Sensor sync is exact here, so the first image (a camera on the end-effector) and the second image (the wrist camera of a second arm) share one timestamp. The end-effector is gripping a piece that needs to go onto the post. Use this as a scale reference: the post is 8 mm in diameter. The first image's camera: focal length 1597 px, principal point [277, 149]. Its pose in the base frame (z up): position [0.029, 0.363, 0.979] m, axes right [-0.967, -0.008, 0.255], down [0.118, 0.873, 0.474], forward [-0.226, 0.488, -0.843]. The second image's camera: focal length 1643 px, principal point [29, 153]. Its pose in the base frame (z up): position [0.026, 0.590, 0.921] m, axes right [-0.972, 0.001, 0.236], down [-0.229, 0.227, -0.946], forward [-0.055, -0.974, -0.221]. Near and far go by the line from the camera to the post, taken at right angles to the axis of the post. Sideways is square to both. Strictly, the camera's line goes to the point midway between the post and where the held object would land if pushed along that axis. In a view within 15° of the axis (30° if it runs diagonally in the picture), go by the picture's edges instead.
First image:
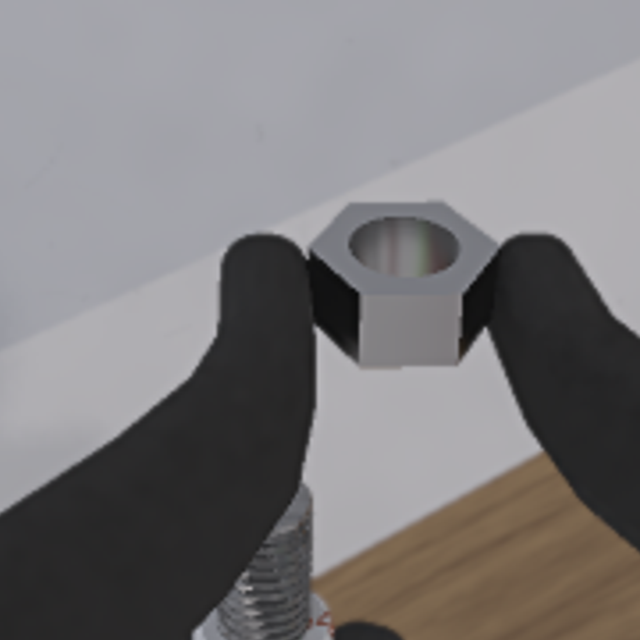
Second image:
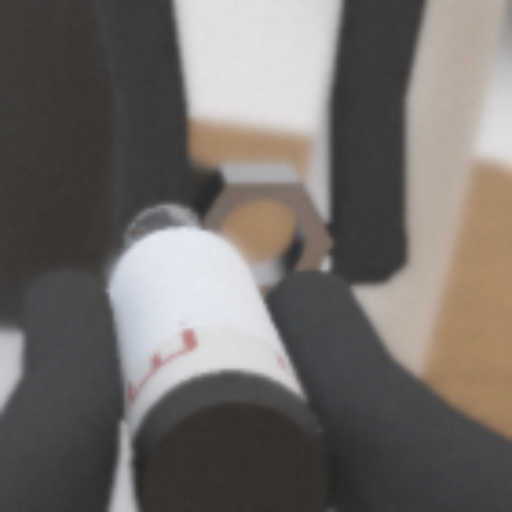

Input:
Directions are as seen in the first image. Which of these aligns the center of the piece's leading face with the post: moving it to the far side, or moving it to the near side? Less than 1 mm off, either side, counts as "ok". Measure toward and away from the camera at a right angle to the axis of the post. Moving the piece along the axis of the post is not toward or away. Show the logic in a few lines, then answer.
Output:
The first image: leading end at [400, 319], post at [264, 497]
The second image: leading end at [261, 243], post at [166, 246]
Let g be the gap along the axis, d the offset away from the first image's camera, and s the offset to the right in the first image
s ≈ 10.2 mm
In the first image it looks 13.7 mm out along the axis: 0.74 g + 0.67 d - 0.04 s = 13.7
In the second image it looks -2.2 mm out along the axis: 0.3 g - 0.93 d - 0.2 s = -2.2
Solving: g = 14.6 mm, d = 4.9 mm
Answer: near side

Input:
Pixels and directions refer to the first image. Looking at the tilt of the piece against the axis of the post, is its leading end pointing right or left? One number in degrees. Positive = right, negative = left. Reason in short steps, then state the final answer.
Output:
Leading end at [400, 319]
10 mm back along its center line: [406, 210]
If it were straight, that would be at [406, 210]
The difference has a component of 0.0 px left
At about 13.37 px/mm, that's 0.0 / 13.37 = 0.0 mm
Its rear end leans asin(0.0 / 10) = 0° that way
Answer: 0
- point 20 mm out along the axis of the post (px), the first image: [266, 291]
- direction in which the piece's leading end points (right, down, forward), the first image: [-0.01, 0.87, 0.49]
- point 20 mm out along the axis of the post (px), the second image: [150, 188]
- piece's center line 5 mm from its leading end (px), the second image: [254, 229]
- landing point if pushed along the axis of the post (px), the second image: [284, 290]
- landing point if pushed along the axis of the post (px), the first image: [391, 463]
